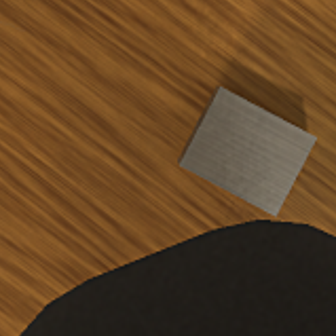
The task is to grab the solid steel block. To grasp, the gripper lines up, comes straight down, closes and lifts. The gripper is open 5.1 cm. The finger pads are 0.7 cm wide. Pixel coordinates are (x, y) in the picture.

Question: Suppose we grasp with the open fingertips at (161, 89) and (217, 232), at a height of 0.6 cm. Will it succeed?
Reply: No
